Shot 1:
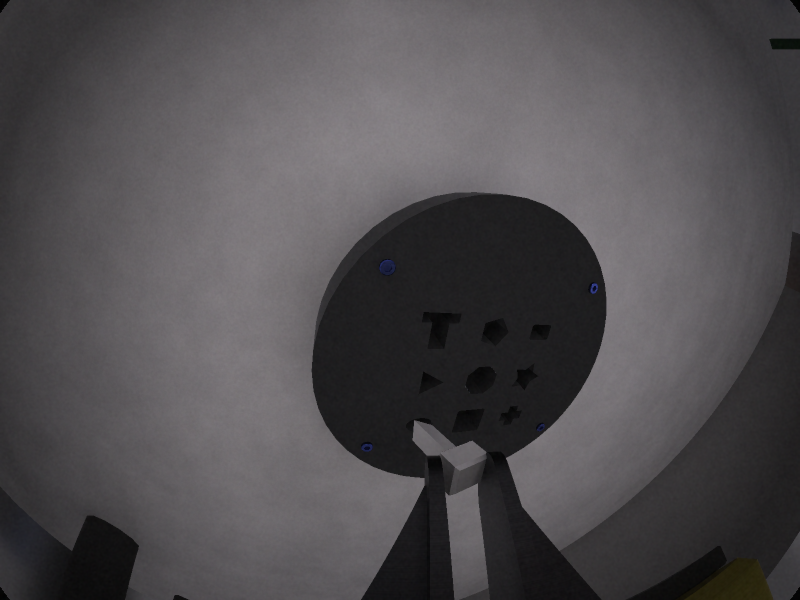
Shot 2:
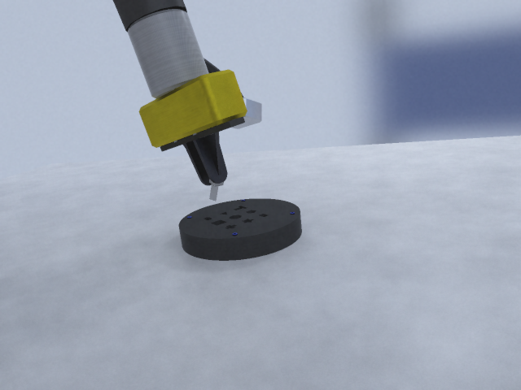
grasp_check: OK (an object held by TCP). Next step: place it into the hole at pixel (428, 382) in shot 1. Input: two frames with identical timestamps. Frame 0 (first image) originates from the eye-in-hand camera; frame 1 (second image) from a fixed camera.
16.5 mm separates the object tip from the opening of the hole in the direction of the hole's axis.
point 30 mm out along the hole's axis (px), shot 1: (457, 441)
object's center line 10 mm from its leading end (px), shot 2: (214, 191)
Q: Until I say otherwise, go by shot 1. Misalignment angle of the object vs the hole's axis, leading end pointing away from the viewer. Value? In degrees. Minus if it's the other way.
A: 1
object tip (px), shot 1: (419, 428)
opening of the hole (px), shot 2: (224, 213)
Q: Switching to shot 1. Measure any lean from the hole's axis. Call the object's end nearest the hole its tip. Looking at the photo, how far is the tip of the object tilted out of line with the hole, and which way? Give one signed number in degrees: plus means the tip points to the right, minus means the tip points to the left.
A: -18°
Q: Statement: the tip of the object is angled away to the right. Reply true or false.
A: false
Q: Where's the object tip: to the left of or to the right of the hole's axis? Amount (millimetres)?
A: left, 9.0 mm
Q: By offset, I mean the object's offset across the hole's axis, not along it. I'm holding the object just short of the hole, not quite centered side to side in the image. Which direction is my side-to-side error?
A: Leftward.
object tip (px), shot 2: (213, 199)
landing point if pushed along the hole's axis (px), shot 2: (215, 213)
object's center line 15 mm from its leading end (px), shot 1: (446, 454)
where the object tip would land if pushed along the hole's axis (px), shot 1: (408, 397)
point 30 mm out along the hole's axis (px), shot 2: (220, 186)
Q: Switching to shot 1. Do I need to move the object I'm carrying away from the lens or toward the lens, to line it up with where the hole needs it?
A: I need to move it toward the lens.
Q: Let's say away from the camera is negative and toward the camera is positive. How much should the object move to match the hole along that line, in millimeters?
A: +2.7 mm
